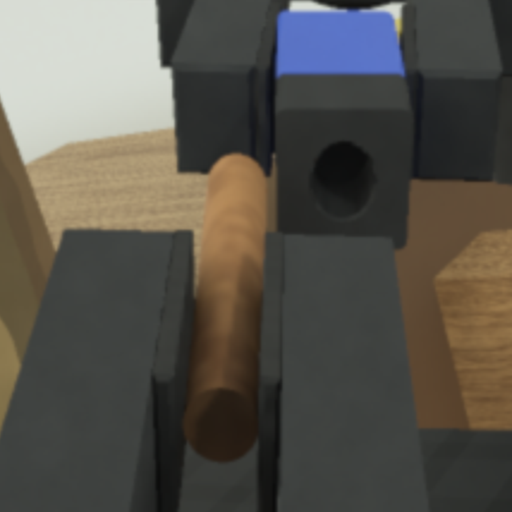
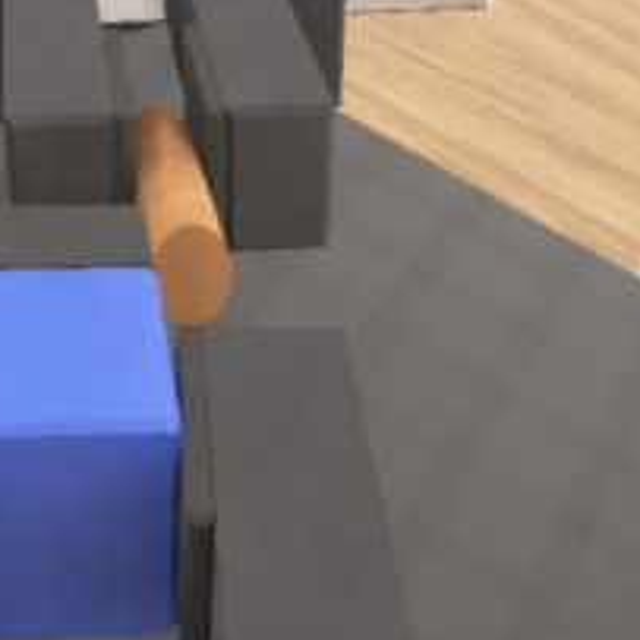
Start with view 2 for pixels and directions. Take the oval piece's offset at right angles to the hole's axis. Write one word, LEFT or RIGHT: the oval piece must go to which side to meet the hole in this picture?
LEFT
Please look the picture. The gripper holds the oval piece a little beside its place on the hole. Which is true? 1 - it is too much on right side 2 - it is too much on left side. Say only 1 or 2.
1
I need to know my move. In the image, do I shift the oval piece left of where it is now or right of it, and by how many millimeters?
Left of it, 13.7 mm
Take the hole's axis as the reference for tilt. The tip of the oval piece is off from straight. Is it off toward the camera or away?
toward
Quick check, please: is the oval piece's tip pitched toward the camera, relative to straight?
Yes
